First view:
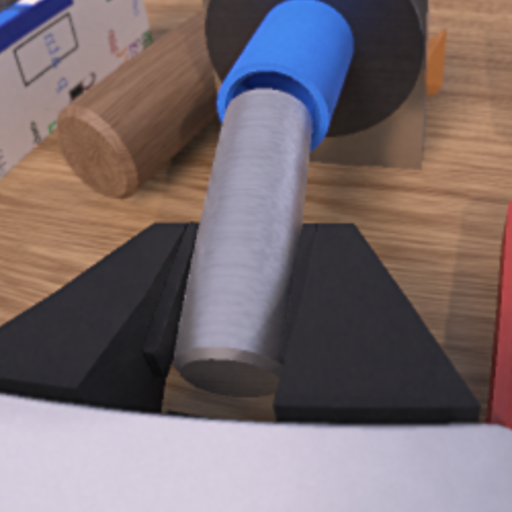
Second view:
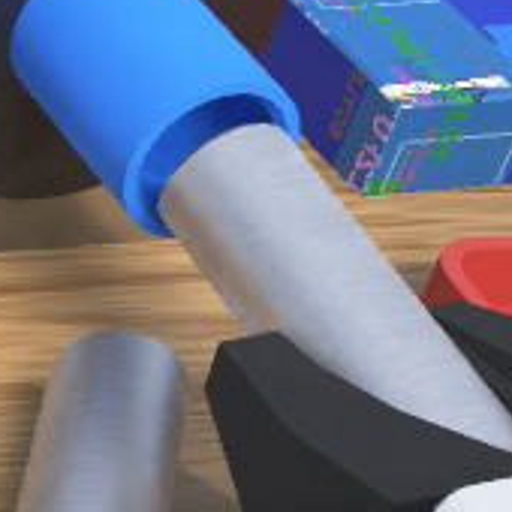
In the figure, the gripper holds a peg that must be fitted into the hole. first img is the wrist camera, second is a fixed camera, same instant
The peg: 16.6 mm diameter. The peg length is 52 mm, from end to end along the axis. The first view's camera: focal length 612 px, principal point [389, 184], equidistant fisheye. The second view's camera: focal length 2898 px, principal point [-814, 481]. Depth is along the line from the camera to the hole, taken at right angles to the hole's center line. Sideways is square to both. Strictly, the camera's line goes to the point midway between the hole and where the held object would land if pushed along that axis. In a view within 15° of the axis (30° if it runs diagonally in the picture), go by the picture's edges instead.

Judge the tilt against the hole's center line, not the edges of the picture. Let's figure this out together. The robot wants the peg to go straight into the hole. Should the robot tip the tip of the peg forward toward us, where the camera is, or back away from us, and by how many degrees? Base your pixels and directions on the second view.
Back away from us, 12 degrees.
